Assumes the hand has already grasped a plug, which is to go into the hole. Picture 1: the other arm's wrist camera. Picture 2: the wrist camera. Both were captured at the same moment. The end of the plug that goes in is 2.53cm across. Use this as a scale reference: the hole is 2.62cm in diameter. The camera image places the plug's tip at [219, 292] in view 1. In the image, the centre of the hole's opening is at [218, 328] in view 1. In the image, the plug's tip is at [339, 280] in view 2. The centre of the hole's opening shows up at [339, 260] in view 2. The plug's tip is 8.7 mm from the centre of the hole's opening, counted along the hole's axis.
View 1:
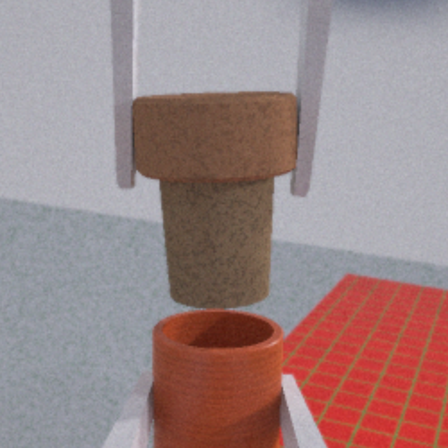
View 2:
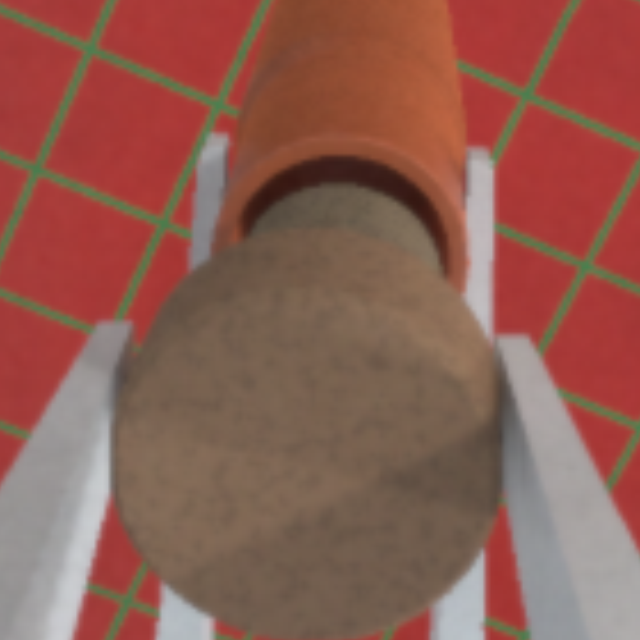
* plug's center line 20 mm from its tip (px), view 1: [217, 207]
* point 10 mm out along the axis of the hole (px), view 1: [218, 287]
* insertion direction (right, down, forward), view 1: [-0.01, 0.97, 0.23]
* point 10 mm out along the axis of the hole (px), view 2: [337, 291]
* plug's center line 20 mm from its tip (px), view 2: [325, 356]
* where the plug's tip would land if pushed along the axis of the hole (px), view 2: [342, 255]
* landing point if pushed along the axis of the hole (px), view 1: [219, 327]

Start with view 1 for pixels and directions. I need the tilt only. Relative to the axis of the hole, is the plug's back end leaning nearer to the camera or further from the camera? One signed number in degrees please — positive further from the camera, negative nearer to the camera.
-2

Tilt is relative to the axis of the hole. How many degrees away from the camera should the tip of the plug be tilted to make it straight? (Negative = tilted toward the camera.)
-2°

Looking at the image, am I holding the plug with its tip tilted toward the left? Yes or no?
No

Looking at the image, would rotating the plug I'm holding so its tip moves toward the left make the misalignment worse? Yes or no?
No

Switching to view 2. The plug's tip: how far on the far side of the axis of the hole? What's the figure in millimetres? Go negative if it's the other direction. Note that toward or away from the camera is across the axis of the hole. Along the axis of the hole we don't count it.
-0.8
